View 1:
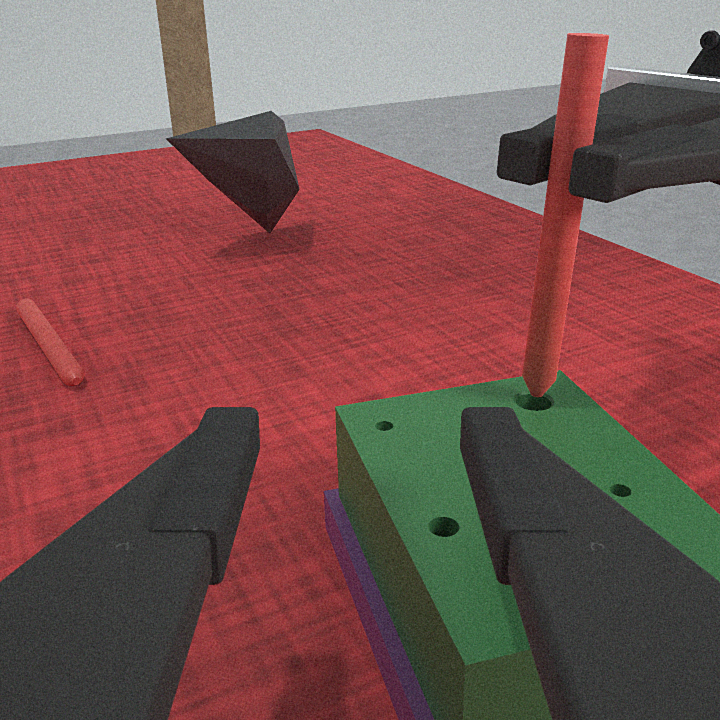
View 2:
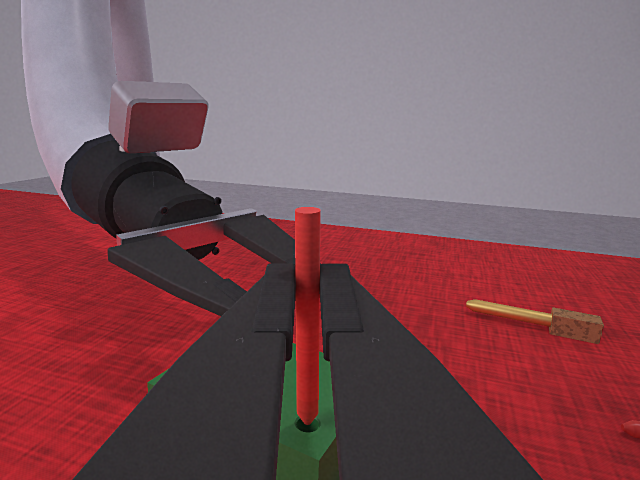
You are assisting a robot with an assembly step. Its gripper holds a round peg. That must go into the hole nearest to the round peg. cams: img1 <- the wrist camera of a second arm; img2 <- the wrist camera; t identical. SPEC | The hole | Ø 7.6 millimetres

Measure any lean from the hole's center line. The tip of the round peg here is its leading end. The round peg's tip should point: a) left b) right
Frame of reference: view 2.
a
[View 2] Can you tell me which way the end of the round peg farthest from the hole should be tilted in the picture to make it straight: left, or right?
Right
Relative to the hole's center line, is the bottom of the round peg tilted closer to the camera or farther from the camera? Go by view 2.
Farther
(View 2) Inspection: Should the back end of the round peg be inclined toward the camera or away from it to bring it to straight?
The back end should be inclined 2° away from the camera.
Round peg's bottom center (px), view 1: (536, 394)
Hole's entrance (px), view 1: (533, 400)
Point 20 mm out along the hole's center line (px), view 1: (541, 316)
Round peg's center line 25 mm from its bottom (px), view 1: (551, 286)
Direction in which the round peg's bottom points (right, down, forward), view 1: [-0.02, 0.89, 0.45]
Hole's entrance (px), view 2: (307, 423)
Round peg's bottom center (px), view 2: (307, 422)
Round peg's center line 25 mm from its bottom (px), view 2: (307, 357)
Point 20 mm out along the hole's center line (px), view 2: (309, 370)
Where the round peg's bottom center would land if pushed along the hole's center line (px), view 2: (307, 424)
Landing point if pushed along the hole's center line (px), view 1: (536, 398)
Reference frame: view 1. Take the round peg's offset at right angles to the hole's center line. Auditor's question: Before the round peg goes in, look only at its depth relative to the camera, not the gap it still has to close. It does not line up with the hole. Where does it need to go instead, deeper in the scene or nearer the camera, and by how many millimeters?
Nearer the camera, 1 mm
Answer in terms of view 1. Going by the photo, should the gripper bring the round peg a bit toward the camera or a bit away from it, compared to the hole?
A bit toward the camera, 1 mm.
